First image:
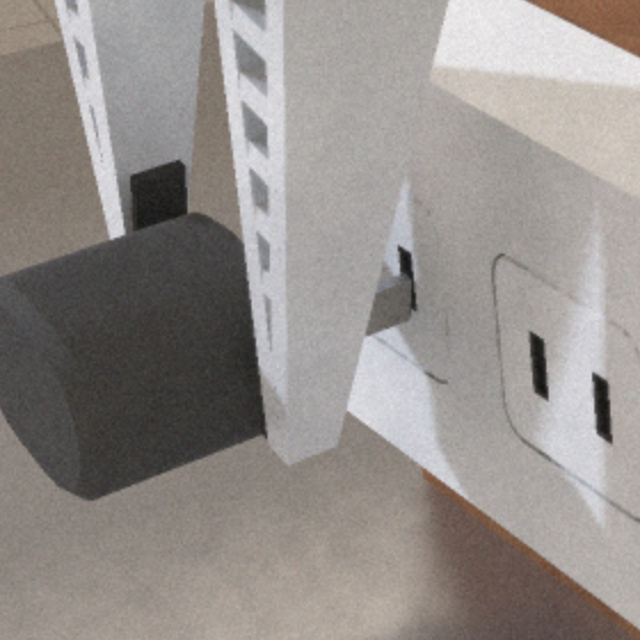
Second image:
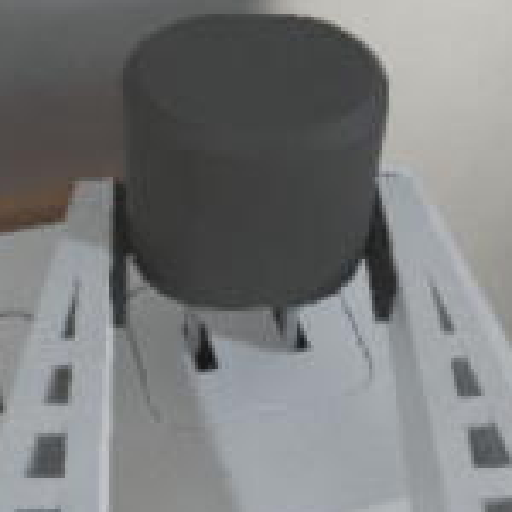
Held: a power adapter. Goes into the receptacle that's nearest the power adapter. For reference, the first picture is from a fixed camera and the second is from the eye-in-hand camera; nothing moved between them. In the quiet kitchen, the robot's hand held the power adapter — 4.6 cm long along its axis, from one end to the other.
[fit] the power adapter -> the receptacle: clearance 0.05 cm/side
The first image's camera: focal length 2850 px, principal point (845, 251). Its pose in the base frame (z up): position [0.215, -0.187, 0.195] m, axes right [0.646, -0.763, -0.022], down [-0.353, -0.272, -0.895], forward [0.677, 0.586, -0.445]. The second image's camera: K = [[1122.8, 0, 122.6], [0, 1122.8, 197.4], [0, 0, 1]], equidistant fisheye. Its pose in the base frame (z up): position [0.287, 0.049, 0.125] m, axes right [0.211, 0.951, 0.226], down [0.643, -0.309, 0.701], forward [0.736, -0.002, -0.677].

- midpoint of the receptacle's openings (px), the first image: (380, 260)
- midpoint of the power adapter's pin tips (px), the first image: (382, 266)
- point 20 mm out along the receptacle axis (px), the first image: (232, 311)
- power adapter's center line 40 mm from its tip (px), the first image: (78, 377)
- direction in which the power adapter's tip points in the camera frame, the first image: [0.77, -0.31, 0.55]
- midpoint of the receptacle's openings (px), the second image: (246, 337)
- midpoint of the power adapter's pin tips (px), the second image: (239, 335)
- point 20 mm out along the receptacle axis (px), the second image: (256, 239)
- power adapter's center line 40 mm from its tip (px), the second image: (254, 110)
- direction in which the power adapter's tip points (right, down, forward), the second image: [0.04, 0.70, 0.71]
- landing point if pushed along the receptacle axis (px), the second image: (239, 336)
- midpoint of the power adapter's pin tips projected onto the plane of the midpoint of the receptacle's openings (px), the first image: (384, 266)
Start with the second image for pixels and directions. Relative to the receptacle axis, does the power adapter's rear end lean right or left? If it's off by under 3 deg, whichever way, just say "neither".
neither
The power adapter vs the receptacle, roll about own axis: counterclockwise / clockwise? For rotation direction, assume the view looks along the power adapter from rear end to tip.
clockwise
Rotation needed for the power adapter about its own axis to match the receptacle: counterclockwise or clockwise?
counterclockwise
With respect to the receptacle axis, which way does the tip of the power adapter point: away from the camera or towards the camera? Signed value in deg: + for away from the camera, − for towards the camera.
-1
